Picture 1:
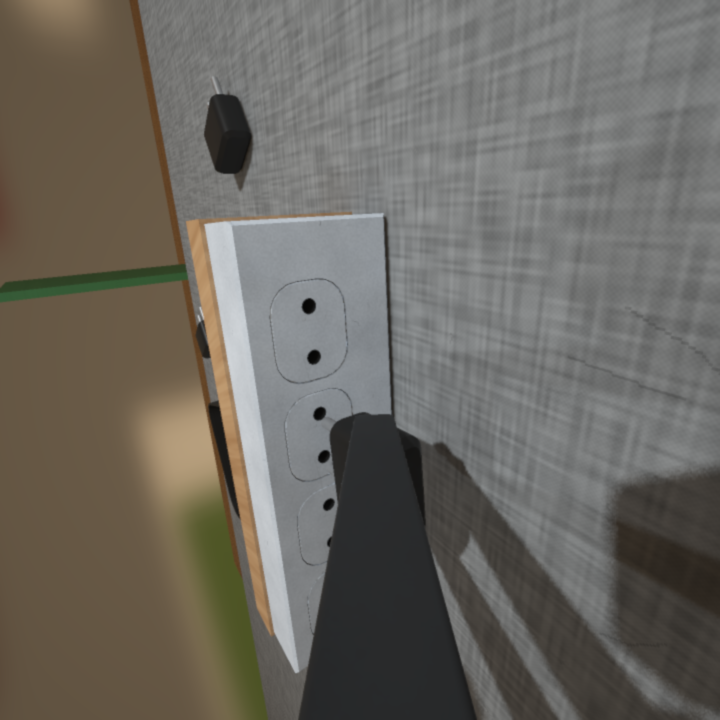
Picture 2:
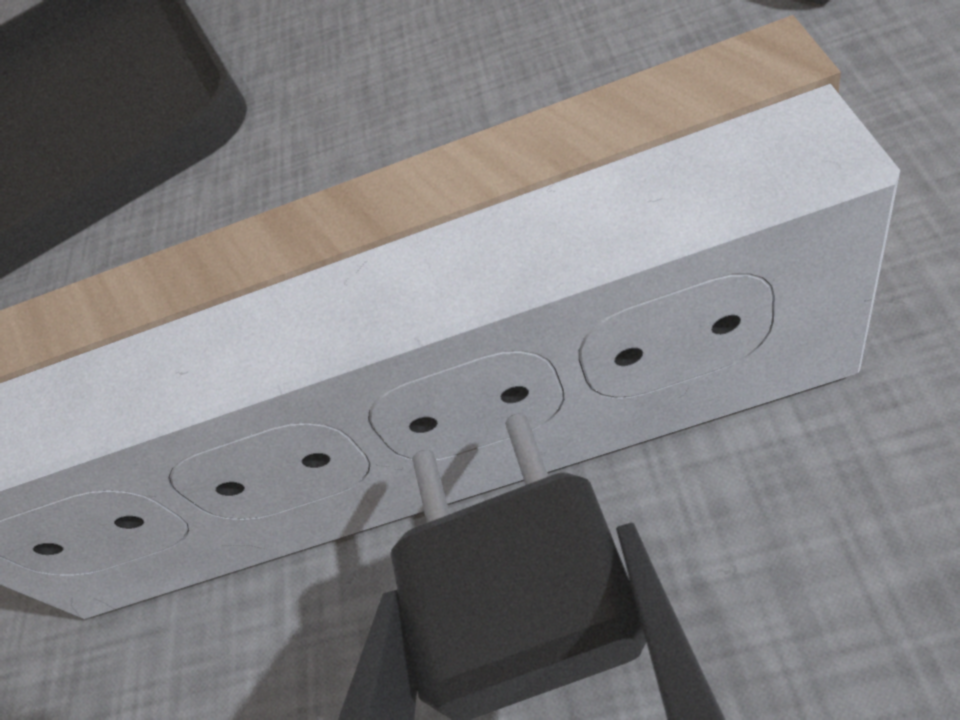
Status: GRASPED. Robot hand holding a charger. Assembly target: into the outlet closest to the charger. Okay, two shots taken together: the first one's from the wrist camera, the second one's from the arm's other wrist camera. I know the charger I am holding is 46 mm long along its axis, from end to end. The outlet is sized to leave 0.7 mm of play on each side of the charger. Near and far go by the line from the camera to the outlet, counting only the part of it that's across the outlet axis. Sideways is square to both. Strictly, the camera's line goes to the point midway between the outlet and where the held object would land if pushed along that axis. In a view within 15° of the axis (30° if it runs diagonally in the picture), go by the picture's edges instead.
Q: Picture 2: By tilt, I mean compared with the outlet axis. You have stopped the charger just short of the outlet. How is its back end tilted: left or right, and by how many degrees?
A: Right, 4°

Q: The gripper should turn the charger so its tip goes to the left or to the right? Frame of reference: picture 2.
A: So the tip goes to the right.

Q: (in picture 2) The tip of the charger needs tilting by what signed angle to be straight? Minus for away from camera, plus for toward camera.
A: +2°

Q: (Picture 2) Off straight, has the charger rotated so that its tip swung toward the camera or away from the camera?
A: Away from the camera

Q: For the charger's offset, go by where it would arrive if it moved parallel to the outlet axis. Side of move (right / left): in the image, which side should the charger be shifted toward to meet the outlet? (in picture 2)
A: Right

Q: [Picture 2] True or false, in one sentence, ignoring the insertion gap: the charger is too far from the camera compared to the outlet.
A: False, it is not too far from the camera.
